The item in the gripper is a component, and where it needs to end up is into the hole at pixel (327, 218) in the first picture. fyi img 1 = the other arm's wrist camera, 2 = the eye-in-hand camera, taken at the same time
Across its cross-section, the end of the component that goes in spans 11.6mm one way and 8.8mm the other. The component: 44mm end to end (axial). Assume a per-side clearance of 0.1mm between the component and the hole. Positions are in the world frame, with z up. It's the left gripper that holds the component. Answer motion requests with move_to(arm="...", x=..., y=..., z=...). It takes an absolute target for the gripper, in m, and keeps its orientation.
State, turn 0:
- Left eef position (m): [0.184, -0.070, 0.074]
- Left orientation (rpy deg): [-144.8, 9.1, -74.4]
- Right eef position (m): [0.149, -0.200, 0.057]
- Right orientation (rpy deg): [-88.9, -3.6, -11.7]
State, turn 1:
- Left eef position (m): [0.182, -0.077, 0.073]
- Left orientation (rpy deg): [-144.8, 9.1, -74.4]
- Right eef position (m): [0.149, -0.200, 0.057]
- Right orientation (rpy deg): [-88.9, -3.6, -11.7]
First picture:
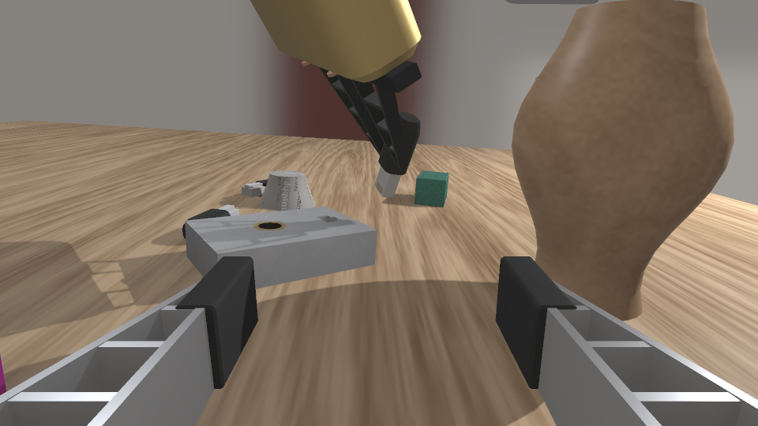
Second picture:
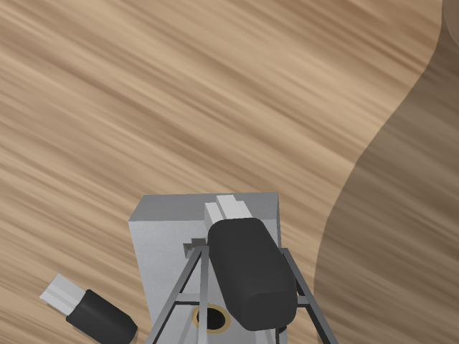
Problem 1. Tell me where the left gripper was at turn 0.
[0.184, -0.070, 0.074]
